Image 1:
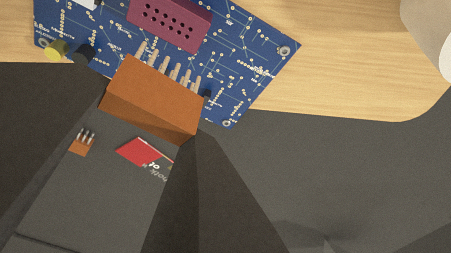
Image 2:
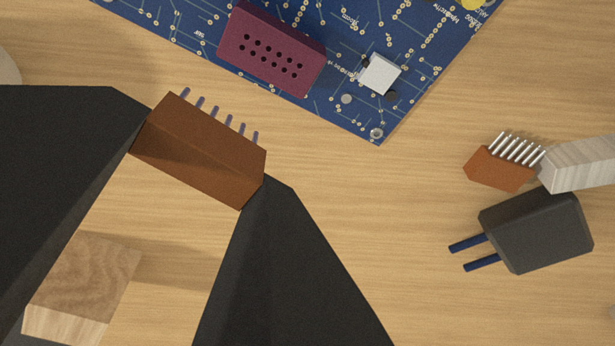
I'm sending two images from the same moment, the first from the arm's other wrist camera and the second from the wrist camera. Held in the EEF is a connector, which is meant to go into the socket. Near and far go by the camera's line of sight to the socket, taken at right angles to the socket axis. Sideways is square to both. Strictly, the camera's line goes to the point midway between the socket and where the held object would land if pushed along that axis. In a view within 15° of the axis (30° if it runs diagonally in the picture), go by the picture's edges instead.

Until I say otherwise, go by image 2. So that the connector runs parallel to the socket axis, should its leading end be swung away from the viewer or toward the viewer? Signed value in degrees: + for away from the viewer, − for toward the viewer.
-7

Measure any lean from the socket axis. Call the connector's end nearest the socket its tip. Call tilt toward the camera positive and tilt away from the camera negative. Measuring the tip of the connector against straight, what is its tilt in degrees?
-7°

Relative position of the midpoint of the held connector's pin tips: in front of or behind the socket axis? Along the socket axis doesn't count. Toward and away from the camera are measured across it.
behind

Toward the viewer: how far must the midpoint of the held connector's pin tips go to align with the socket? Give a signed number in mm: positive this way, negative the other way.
5

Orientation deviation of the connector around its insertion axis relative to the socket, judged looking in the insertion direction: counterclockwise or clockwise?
clockwise

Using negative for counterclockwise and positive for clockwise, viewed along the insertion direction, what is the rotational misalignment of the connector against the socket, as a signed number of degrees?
+9°

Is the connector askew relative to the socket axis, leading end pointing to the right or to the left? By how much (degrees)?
0 degrees
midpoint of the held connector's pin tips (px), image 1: (170, 65)
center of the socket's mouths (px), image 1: (167, 22)
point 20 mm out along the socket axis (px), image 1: (154, 47)
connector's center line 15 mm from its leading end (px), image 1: (155, 102)
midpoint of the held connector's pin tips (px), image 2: (219, 118)
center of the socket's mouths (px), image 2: (271, 57)
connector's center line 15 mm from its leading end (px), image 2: (204, 151)
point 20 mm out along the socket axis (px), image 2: (263, 86)
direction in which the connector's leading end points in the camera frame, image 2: [-0.04, -0.55, 0.83]
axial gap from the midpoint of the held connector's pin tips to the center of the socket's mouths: 33 mm
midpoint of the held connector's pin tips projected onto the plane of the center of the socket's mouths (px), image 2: (243, 62)
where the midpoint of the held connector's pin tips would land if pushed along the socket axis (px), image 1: (189, 18)
